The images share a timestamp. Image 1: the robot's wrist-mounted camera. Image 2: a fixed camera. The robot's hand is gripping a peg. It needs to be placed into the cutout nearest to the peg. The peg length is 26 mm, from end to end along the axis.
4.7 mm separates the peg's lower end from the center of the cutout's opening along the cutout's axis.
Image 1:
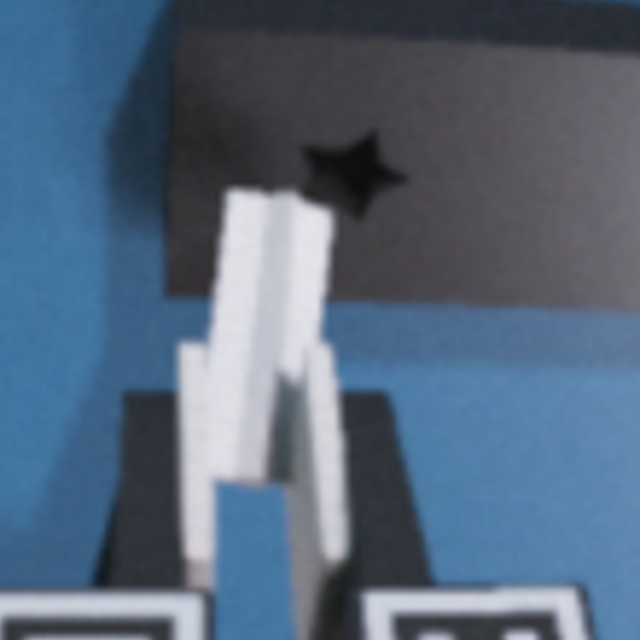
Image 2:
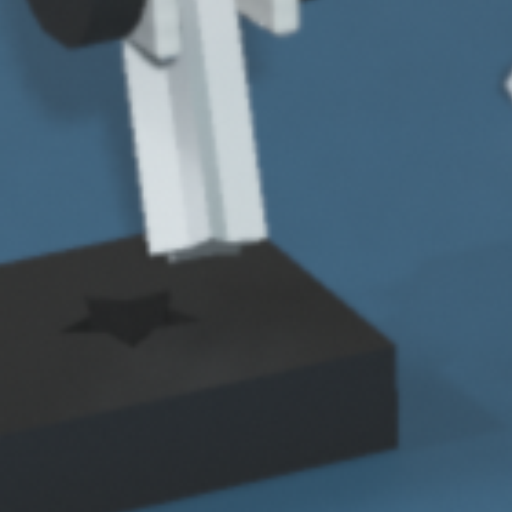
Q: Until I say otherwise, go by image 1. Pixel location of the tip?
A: [275, 206]
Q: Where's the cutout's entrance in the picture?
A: [348, 177]
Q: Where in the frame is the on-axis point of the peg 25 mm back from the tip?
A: [243, 470]
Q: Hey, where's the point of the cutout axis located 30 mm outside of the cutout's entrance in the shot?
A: [384, 415]
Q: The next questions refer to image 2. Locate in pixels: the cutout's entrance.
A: [129, 317]
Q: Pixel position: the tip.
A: [207, 249]
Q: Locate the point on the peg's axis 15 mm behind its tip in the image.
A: [185, 78]
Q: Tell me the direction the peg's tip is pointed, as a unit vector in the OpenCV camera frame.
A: [0.12, 0.99, -0.06]
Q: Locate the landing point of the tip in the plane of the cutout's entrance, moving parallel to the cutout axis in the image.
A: [210, 299]
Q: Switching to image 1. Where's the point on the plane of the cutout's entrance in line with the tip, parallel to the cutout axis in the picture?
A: [271, 174]
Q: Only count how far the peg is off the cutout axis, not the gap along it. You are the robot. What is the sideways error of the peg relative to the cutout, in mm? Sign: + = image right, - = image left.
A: -7 mm
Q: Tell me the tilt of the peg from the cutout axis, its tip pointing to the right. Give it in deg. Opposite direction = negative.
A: 13
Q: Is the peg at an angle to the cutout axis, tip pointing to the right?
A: Yes
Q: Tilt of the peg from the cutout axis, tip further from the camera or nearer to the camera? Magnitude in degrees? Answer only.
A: Nearer, 30°
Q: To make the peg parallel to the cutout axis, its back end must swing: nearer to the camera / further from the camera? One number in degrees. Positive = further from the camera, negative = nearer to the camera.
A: -30
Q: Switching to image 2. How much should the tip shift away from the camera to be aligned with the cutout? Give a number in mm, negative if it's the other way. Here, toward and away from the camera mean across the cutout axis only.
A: -3
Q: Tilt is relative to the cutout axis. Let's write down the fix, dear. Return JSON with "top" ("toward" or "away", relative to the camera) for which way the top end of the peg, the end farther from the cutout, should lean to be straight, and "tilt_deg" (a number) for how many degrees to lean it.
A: {"top": "toward", "tilt_deg": 33}
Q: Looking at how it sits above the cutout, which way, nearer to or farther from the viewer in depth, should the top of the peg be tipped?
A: Toward the viewer
